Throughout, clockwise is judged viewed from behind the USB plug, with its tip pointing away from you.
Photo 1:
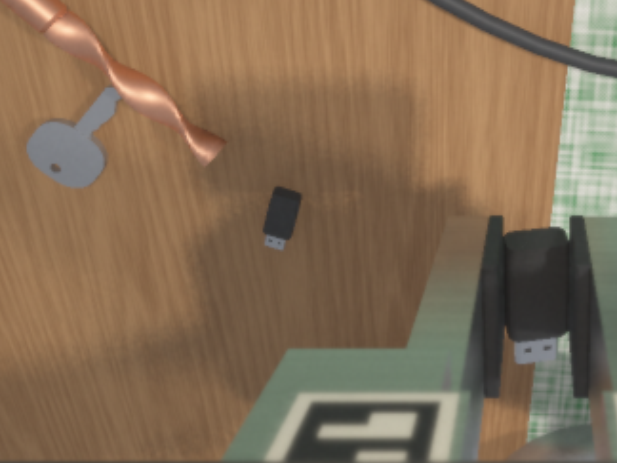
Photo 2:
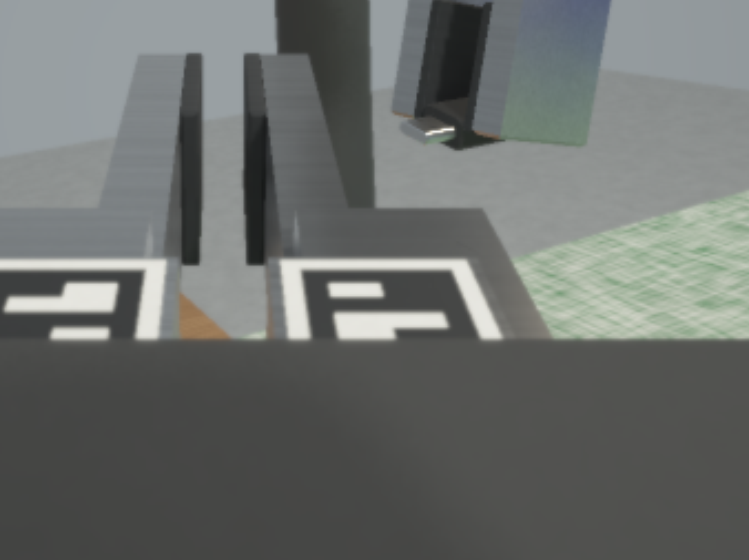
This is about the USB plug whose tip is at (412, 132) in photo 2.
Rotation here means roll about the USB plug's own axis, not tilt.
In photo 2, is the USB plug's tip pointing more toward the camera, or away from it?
Toward

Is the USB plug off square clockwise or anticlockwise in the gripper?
Anticlockwise
